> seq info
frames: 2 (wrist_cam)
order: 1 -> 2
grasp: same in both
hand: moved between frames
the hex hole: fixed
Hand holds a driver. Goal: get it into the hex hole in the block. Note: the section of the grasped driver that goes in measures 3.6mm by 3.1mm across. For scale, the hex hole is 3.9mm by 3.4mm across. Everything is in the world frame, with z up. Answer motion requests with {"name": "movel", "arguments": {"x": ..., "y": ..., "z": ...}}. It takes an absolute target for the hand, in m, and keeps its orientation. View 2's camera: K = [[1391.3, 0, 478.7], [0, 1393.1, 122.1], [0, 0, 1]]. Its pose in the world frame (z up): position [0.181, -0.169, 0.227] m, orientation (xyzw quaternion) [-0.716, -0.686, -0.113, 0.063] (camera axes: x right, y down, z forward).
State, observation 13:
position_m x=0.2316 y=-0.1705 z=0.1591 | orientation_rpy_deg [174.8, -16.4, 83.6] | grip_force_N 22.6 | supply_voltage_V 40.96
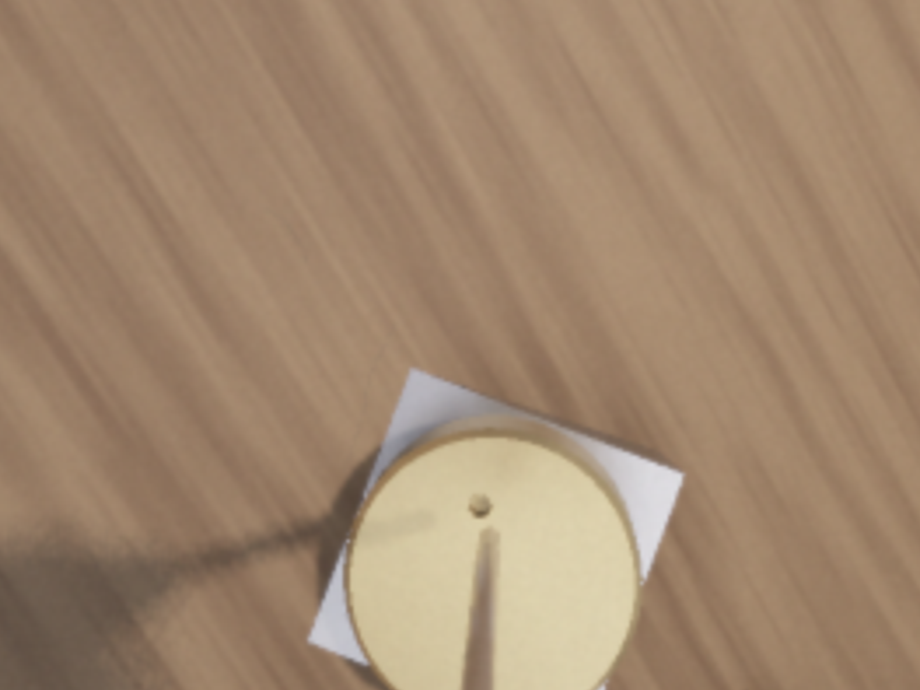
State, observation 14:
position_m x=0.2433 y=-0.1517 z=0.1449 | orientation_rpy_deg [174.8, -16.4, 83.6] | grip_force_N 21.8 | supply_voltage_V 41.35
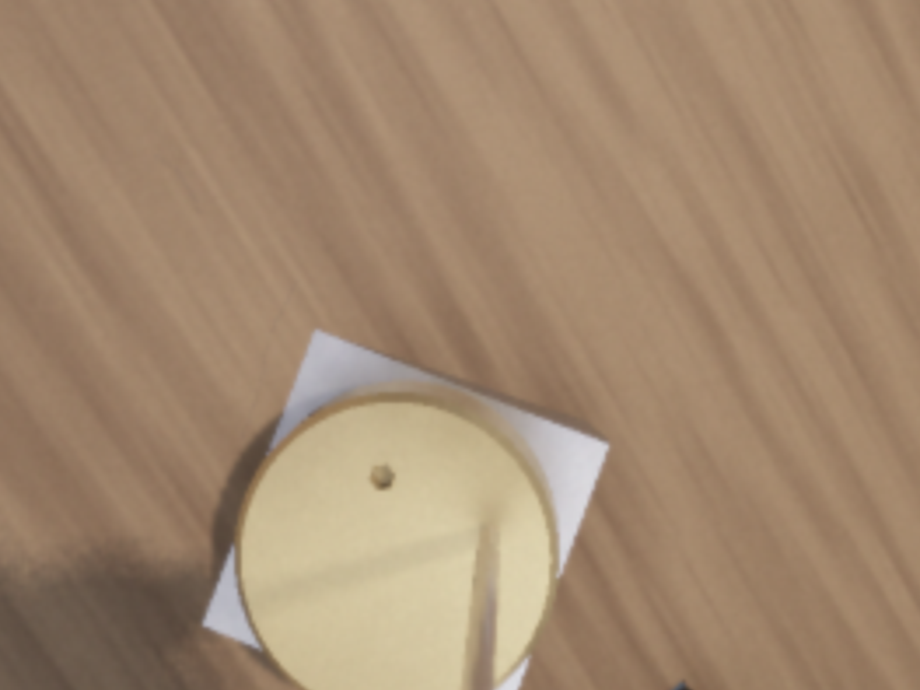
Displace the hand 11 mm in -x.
{"name": "movel", "arguments": {"x": 0.2323, "y": -0.1517, "z": 0.1449}}
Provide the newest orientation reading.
[174.8, -16.4, 83.6]
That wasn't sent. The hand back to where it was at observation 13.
{"name": "movel", "arguments": {"x": 0.2316, "y": -0.1705, "z": 0.1591}}
